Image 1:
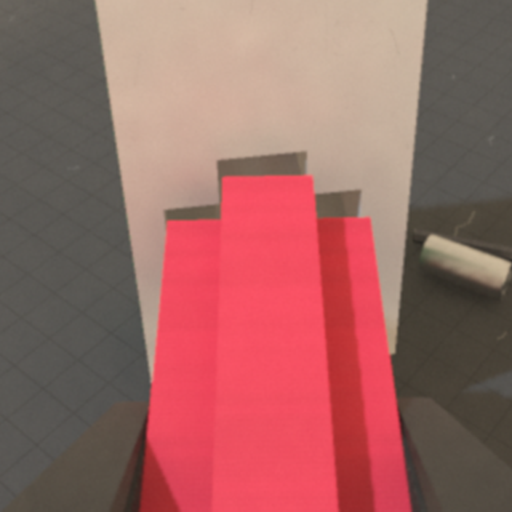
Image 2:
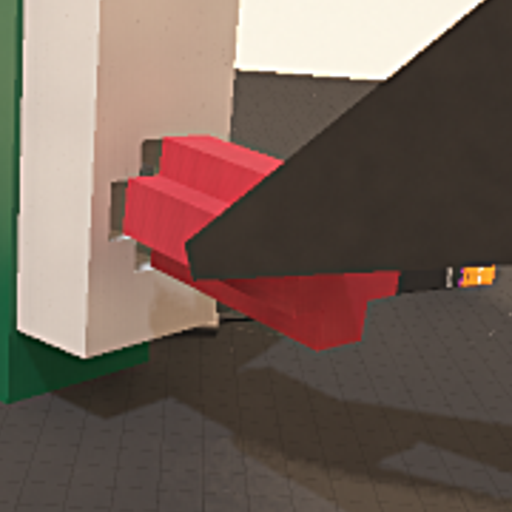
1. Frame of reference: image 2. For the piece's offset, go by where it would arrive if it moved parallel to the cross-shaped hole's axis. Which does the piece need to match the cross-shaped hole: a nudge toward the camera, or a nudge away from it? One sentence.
It needs a nudge away from the camera.

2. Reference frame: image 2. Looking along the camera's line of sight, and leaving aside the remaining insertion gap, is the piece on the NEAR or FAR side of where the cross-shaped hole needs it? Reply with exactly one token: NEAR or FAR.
NEAR

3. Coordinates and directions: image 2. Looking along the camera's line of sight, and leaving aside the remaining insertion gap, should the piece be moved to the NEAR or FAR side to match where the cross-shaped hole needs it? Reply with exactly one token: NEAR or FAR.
FAR

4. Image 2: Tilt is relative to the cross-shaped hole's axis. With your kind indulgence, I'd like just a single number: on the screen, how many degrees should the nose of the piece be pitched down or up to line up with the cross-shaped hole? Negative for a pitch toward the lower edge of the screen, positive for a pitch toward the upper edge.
-5.4°

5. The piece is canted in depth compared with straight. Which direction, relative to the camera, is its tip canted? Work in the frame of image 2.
Away from the camera

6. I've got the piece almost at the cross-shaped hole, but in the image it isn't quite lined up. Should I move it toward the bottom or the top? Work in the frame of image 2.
bottom

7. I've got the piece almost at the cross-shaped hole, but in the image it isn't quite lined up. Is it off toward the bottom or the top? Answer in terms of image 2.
top

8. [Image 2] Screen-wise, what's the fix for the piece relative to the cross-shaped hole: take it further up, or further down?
Take it further down on the screen.
